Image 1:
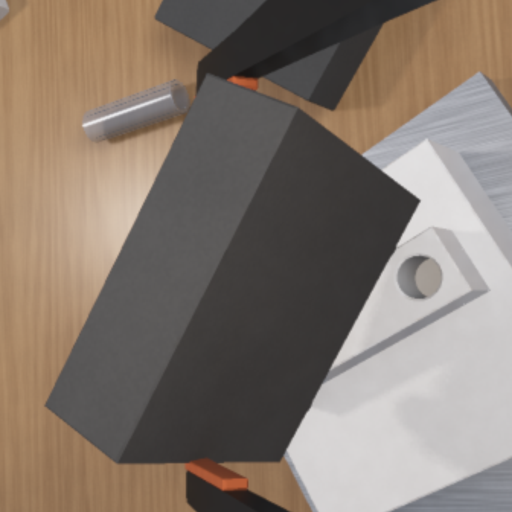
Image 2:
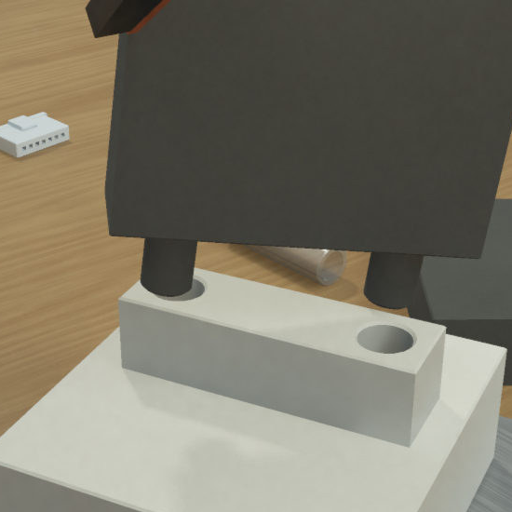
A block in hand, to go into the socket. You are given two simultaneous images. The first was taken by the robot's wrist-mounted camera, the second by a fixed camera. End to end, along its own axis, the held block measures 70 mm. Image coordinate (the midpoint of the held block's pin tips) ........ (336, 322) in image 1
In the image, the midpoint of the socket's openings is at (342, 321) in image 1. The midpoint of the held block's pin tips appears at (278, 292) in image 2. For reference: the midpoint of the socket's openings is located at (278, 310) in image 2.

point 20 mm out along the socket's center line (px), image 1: (302, 323)
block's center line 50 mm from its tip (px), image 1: (225, 286)
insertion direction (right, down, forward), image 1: [0.63, 0.02, 0.78]
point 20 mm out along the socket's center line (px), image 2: (280, 201)
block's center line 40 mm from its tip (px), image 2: (317, 57)
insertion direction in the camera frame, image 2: [0.02, 0.87, 0.49]
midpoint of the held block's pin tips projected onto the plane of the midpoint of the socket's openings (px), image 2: (278, 310)
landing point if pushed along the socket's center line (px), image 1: (342, 321)
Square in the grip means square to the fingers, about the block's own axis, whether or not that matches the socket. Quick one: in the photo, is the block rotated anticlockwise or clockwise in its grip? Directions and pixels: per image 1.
It's rotated clockwise in its grip.
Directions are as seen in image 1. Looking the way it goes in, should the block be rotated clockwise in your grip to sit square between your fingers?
No
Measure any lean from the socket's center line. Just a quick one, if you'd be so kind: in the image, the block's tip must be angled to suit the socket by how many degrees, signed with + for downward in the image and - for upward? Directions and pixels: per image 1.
-8°
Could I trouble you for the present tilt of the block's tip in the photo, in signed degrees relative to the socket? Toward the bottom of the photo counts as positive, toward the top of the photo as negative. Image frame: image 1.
+8°
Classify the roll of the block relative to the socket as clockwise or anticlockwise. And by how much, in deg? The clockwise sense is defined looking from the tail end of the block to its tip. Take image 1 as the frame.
anticlockwise, 33°
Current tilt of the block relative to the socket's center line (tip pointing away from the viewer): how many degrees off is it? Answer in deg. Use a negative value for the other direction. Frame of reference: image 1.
2
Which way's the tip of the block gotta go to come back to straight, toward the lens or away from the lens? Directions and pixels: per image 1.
Toward
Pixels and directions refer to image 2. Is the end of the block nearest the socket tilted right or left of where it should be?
left
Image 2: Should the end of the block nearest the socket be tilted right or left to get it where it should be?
right
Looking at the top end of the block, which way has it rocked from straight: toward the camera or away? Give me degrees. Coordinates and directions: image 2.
Away from the camera, 4°
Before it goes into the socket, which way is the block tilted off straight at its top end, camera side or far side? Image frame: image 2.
Far side
